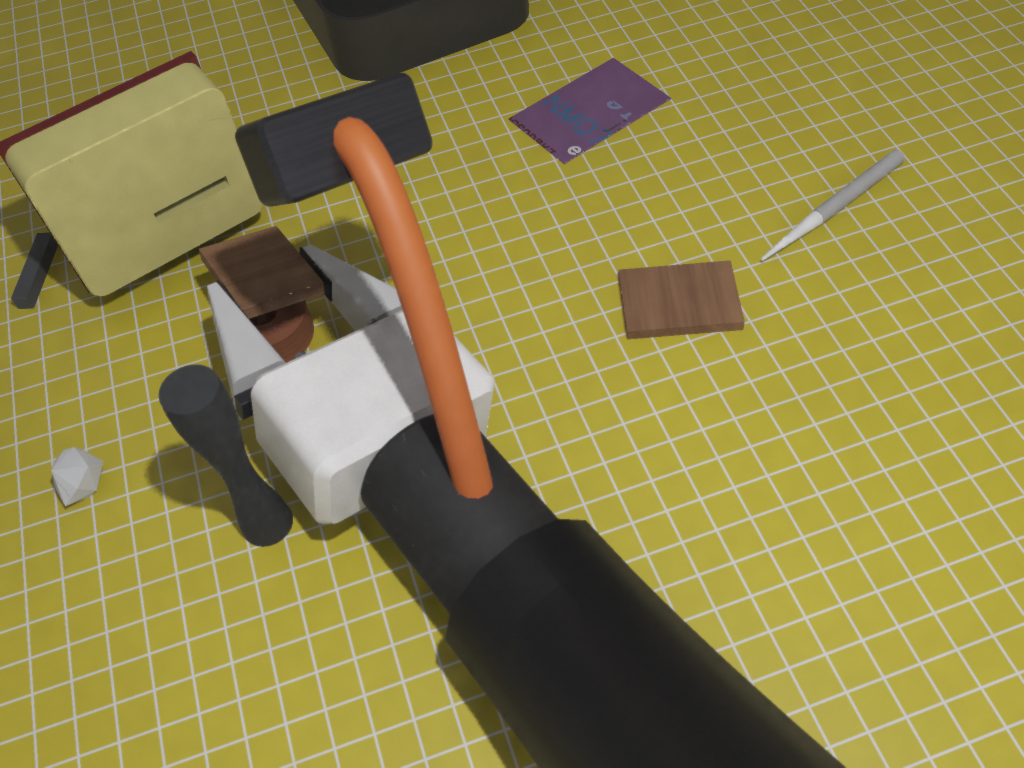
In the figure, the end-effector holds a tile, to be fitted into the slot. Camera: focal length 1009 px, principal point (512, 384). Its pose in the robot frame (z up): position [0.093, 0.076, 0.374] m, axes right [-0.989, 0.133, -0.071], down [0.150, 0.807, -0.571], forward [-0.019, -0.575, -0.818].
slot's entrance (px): (192, 199)
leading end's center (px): (239, 242)
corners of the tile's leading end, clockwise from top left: (198, 248), (276, 225), (277, 236), (201, 259)
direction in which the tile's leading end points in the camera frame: [-0.53, -0.56, 0.63]
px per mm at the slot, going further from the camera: 1.7
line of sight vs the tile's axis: 35°
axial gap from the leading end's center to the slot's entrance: 31.9 mm
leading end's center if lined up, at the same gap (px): (222, 237)
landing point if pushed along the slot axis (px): (208, 205)
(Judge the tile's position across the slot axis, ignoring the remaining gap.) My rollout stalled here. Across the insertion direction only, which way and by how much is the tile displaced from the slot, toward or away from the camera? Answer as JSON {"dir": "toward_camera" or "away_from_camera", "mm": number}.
{"dir": "away_from_camera", "mm": 8.5}
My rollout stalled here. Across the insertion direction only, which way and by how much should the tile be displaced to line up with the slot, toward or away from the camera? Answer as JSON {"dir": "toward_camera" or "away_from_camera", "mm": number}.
{"dir": "toward_camera", "mm": 8.5}
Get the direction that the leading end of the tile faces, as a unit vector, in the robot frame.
[0.43, -0.89, -0.15]
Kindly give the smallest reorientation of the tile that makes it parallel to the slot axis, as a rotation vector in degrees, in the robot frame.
[-8, -4, 3]
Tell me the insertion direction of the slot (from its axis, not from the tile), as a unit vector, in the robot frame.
[0.49, -0.87, 0.00]
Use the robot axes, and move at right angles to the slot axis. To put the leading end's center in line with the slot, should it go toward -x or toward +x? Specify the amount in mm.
+x, 5.1 mm
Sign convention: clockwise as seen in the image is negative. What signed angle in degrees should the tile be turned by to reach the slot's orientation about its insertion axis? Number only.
12
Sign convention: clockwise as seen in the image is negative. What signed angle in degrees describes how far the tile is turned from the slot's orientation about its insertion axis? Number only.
-12
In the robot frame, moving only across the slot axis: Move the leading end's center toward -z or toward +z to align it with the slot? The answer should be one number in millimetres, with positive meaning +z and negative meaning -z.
7.5
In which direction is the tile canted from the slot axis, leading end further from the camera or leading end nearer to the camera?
further
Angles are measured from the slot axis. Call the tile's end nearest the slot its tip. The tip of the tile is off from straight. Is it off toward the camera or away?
away
